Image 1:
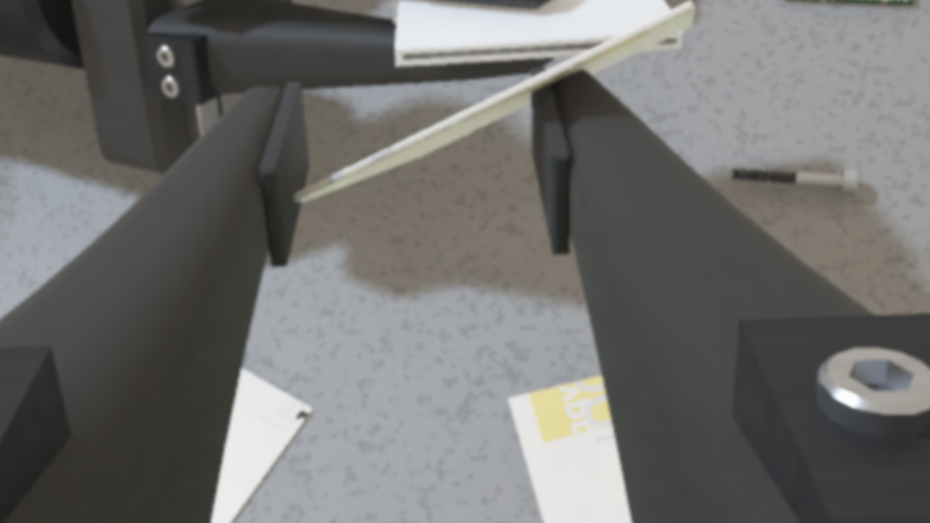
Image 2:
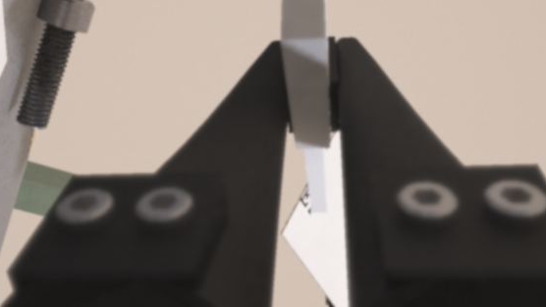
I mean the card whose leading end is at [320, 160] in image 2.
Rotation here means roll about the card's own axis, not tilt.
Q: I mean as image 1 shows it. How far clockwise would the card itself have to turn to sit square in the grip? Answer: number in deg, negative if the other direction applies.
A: 23.0
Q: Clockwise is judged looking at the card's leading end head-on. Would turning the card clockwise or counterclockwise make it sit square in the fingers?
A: counterclockwise
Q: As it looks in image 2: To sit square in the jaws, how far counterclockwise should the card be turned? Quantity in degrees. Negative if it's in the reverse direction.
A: 23.0
